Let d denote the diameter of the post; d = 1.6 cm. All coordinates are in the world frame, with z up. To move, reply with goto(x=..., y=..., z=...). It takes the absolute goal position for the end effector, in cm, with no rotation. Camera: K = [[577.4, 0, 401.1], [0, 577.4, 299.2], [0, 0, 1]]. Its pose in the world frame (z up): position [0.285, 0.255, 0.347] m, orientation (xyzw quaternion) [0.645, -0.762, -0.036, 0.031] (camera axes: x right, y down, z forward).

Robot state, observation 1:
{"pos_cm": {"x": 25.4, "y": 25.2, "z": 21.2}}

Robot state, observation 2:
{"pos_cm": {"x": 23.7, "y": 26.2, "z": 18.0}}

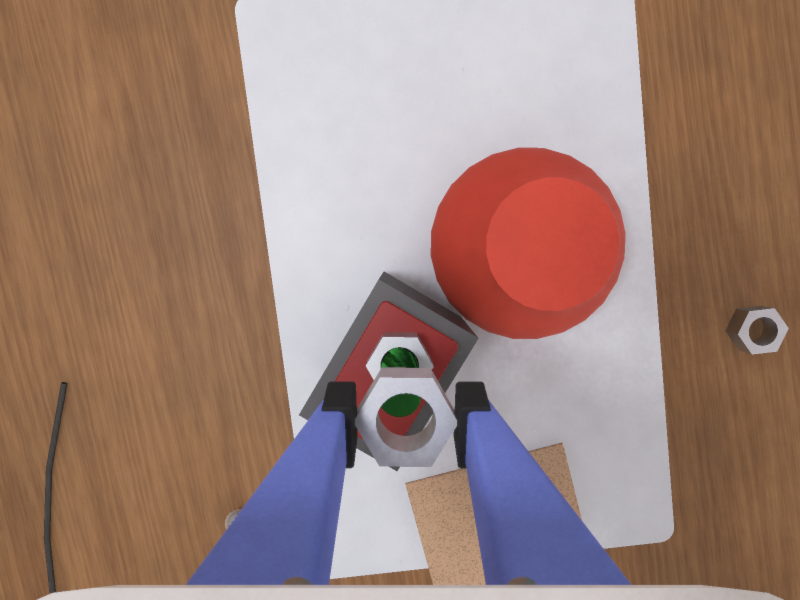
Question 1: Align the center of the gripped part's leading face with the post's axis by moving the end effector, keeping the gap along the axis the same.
goto(x=23.4, y=26.5, z=18.0)
